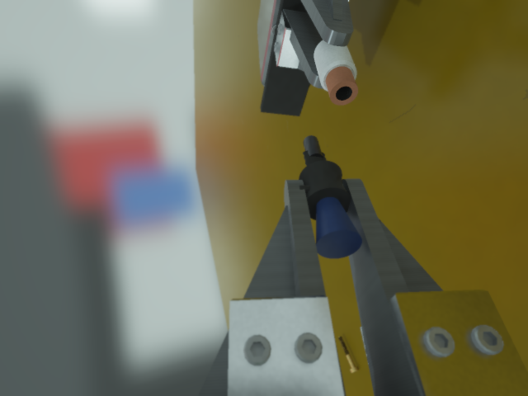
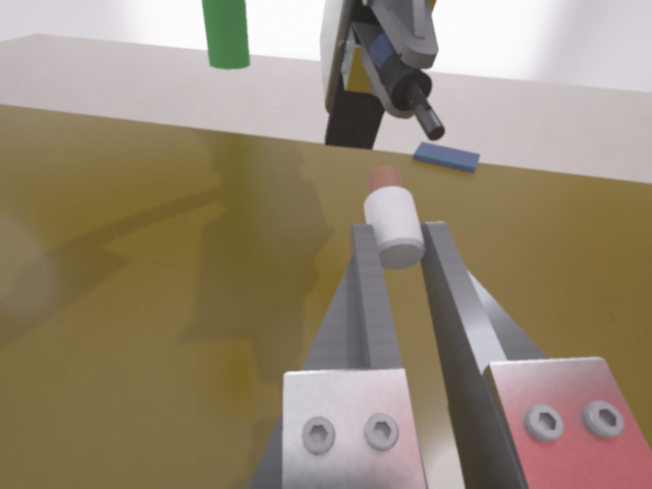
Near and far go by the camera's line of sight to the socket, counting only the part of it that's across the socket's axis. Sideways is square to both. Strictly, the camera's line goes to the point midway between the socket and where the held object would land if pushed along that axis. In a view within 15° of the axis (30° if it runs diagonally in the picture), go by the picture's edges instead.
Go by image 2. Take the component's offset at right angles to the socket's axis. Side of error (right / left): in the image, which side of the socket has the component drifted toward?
Right

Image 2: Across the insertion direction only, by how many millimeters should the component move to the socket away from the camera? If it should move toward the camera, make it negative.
+1.7 mm

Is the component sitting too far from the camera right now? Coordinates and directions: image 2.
No

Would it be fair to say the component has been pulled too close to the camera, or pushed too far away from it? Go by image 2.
pulled

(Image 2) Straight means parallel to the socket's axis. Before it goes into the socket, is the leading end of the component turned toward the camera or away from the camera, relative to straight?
away

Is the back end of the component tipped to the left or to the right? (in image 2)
left

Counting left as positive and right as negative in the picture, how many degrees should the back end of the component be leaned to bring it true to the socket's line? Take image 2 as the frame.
-8°

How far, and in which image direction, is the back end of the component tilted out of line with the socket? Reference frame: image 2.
8° to the left
